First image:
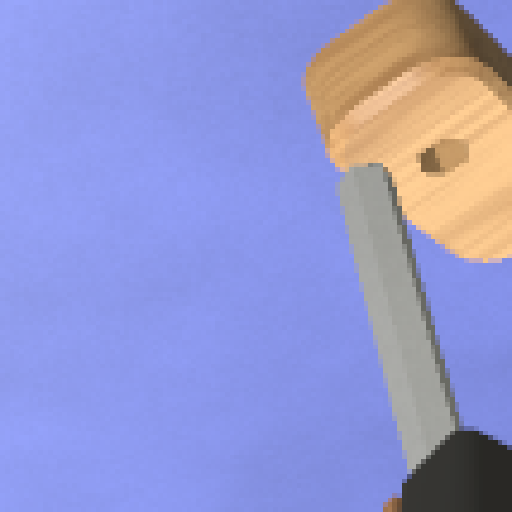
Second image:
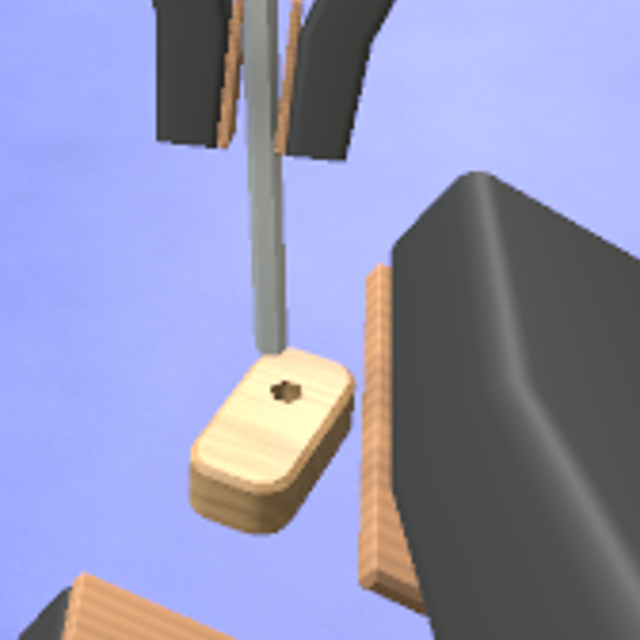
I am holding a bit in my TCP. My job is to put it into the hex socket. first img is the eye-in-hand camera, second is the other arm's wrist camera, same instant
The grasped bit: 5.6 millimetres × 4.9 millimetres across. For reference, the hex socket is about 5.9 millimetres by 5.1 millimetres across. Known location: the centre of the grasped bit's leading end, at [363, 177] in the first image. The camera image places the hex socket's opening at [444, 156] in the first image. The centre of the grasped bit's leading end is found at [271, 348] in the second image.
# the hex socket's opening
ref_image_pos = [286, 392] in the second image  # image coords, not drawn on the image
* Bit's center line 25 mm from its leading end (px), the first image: [423, 403]
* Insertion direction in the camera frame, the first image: [-0.33, -0.76, 0.57]
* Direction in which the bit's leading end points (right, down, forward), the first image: [-0.25, -0.80, 0.55]
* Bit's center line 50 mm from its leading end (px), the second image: [262, 90]
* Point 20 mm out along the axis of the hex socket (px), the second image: [293, 296]
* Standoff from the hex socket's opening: 2.0 mm
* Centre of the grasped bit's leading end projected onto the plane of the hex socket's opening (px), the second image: [270, 357]
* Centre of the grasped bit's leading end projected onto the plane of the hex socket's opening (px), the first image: [358, 162]
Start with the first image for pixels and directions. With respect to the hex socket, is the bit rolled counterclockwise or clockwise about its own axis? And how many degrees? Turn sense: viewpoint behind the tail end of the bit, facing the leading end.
Hard to tell from this view: probably between 14° counterclockwise and 46° counterclockwise. I'd look again from closer, or from another side.
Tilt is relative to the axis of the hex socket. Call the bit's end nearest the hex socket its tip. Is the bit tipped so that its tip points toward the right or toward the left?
Its tip points toward the right.
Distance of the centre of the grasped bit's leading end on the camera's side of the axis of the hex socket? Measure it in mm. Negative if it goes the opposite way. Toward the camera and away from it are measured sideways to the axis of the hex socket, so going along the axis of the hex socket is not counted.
4.3
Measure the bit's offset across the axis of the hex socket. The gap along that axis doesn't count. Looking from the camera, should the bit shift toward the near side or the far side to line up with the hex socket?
Far side
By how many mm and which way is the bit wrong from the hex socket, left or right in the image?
8.0 mm left
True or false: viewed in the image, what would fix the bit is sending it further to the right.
True
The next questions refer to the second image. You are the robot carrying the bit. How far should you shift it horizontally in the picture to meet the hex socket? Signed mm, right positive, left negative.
+3.1 mm
